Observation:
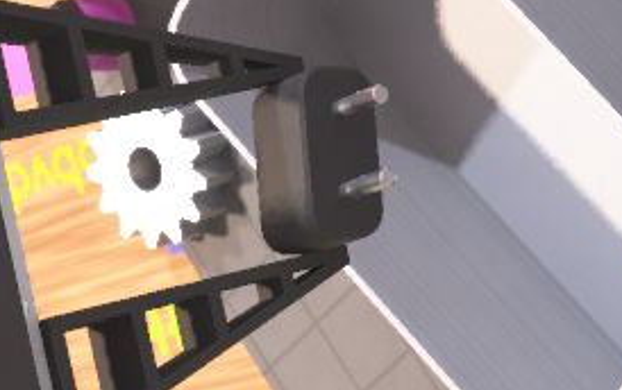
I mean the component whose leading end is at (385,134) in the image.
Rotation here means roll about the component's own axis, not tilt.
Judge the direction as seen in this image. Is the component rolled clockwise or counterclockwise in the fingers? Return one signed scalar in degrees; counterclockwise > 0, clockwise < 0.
-10

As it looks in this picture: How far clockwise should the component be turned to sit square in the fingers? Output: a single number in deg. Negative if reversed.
-10

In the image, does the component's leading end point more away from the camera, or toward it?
toward

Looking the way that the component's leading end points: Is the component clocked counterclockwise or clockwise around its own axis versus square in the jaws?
counterclockwise

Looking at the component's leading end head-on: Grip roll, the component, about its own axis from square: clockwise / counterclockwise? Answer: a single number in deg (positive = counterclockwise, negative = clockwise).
-10
